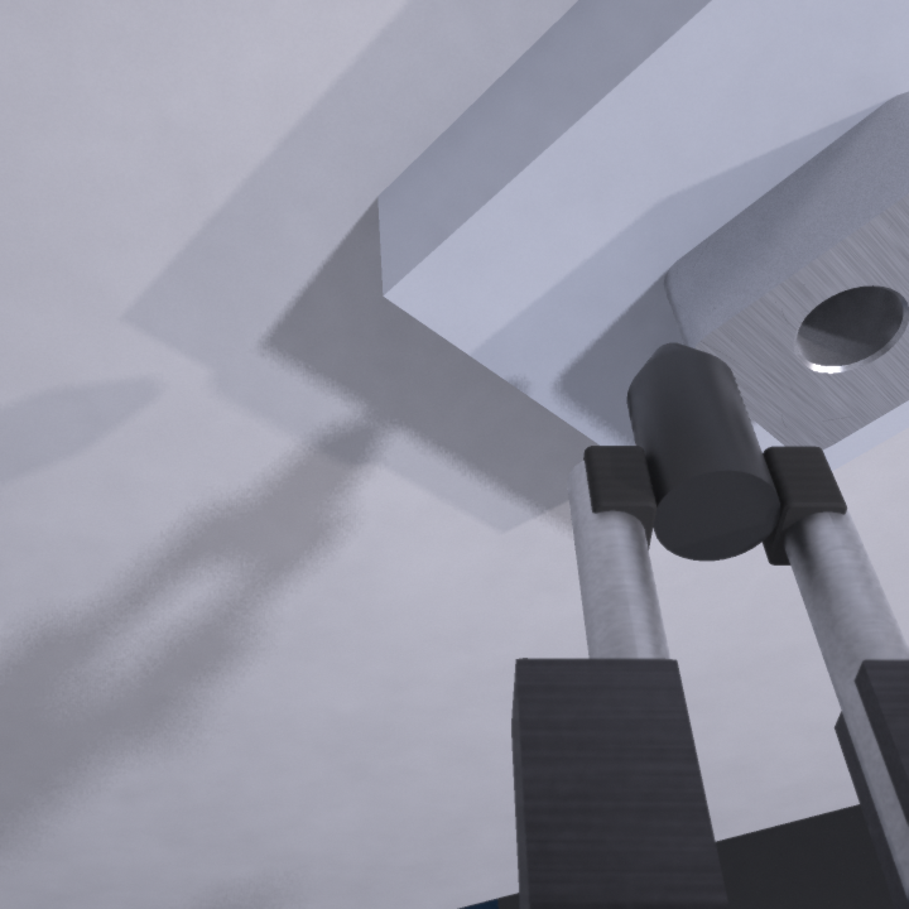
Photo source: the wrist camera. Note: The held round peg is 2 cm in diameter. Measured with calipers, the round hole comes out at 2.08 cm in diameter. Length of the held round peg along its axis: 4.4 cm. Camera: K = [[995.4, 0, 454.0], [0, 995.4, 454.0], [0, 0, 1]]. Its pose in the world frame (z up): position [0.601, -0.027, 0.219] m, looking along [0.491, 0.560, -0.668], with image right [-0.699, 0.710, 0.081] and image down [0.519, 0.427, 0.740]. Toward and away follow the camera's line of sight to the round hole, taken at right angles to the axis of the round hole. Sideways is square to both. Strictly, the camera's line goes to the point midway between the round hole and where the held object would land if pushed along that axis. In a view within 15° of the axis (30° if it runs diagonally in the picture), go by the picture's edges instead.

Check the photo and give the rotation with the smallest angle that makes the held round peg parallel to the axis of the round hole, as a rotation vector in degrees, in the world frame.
[-9, 2, 0]
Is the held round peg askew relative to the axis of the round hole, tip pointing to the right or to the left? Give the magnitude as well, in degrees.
0 deg
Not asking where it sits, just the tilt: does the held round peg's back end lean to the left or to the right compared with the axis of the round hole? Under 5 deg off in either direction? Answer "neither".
neither
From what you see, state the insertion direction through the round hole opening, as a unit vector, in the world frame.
[0.00, 0.00, -1.00]
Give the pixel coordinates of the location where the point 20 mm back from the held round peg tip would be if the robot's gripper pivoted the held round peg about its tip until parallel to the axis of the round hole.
[695, 433]
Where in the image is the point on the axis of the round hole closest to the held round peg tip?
[859, 346]
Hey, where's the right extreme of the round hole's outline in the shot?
[904, 308]
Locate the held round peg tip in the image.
[670, 358]
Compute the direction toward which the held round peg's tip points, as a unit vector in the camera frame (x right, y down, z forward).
[0.00, -0.65, 0.76]
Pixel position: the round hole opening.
[851, 331]
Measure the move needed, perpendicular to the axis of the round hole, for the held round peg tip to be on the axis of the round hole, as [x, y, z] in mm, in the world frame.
[-26.3, 26.4, 0.0]
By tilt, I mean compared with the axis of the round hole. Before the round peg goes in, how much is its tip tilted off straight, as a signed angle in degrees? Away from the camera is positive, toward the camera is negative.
+9°
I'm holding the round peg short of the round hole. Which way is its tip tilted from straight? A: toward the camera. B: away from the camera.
B
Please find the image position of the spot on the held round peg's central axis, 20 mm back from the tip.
[689, 422]
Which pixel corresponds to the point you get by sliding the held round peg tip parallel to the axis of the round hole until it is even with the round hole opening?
[665, 342]
